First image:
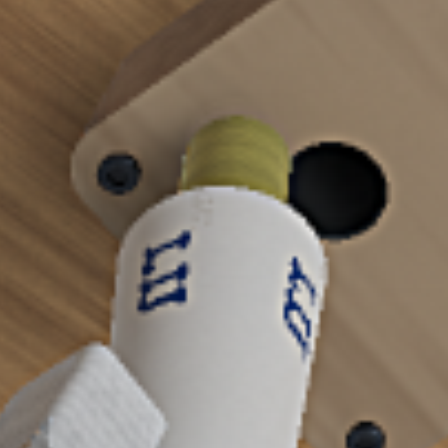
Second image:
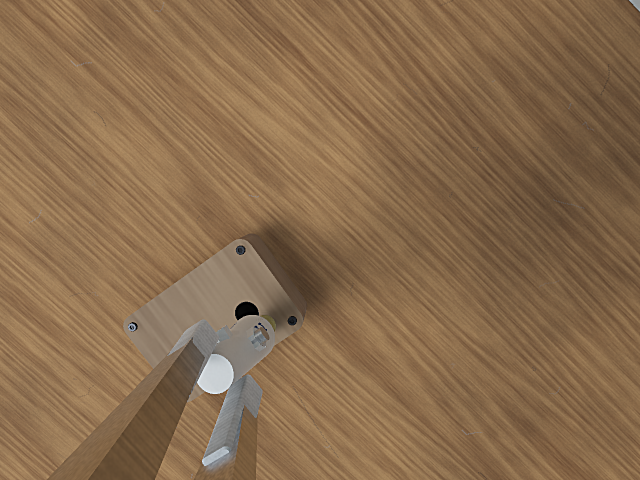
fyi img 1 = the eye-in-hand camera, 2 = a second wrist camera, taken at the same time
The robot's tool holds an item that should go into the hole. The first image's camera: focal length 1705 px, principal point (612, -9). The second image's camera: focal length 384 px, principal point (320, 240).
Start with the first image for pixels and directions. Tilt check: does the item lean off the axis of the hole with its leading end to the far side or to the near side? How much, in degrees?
near side, 5.2°
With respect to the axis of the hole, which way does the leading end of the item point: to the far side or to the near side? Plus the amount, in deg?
near side, 5.2°
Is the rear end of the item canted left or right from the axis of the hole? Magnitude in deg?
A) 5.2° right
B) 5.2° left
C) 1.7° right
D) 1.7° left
A
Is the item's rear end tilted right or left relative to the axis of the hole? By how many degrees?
right, 5.2°
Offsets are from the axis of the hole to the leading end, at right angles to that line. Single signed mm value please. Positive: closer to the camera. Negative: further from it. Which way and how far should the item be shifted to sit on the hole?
-2.4
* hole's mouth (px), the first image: (332, 191)
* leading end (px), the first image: (238, 158)
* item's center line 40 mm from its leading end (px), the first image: (204, 406)
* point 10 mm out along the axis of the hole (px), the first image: (323, 235)
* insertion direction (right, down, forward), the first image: [-0.06, -0.34, 0.94]
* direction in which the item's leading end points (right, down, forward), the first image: [-0.12, -0.44, 0.89]
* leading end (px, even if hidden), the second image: (265, 325)
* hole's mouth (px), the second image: (246, 313)
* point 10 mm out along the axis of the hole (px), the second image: (241, 320)
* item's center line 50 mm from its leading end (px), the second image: (229, 359)
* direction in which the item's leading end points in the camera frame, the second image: [0.11, -0.02, 0.99]
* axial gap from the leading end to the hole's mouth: 2.2 mm
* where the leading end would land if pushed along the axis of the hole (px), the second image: (266, 324)
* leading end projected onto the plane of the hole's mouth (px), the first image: (241, 149)
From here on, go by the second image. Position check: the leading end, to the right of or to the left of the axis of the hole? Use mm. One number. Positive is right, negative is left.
+9.4
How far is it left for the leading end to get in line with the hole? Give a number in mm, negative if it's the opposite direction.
+9.4
